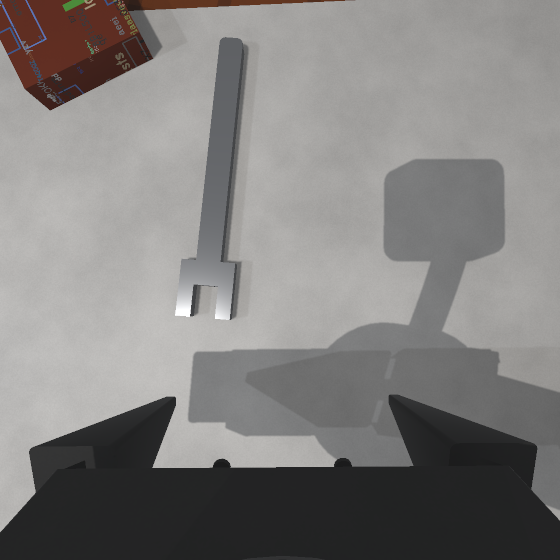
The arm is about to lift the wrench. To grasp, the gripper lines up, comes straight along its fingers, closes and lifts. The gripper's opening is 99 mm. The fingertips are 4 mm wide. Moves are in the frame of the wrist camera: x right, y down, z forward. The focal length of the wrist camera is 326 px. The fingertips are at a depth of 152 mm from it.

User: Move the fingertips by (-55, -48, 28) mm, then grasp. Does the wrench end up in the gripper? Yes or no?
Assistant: Yes
